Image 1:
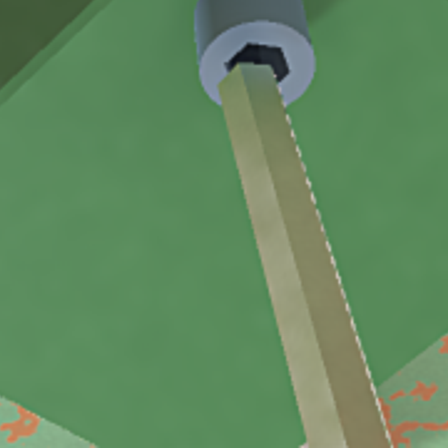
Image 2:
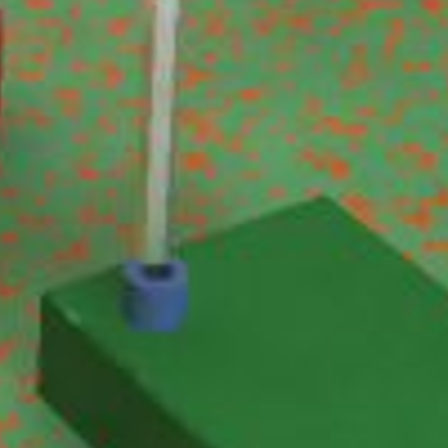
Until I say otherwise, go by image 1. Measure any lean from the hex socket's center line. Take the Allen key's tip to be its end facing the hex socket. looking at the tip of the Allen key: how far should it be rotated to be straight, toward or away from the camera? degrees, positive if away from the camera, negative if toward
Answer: -3°

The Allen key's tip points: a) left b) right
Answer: a

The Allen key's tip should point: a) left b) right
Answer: b

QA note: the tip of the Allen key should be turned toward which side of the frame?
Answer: Right

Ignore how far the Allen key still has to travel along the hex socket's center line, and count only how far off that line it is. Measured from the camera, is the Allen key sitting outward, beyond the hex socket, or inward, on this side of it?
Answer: Inward

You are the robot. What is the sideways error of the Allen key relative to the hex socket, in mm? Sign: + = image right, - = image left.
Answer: -1.0 mm
